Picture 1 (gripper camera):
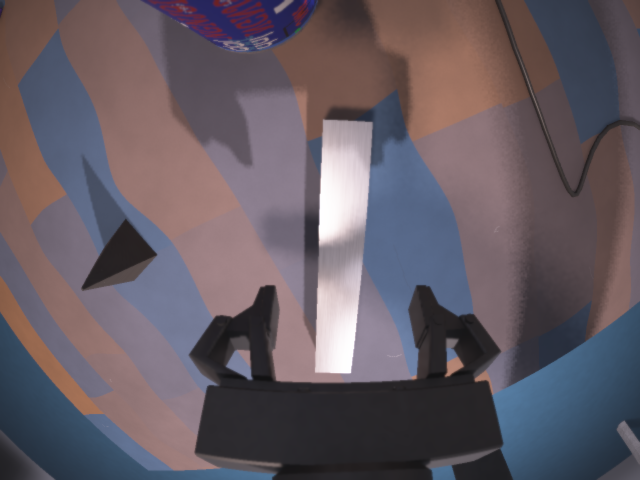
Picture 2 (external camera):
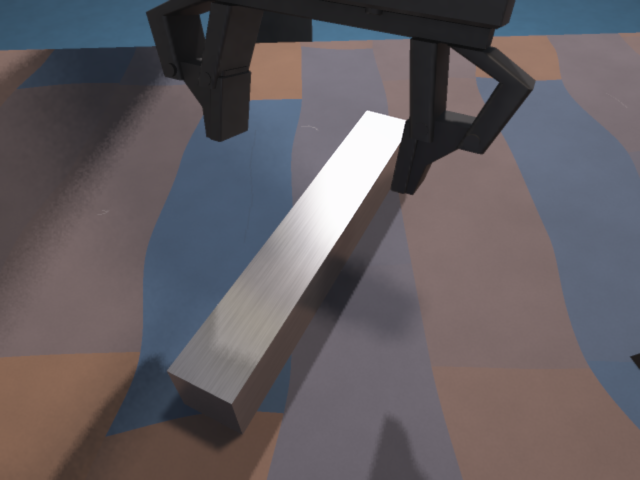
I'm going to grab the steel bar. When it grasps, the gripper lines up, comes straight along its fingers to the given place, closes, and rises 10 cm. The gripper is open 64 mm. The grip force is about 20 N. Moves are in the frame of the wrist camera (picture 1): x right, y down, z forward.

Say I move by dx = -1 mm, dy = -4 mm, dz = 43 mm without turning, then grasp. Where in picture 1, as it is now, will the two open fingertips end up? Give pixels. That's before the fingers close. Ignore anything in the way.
[285, 279] and [390, 279]

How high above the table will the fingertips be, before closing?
13 mm

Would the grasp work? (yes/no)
yes
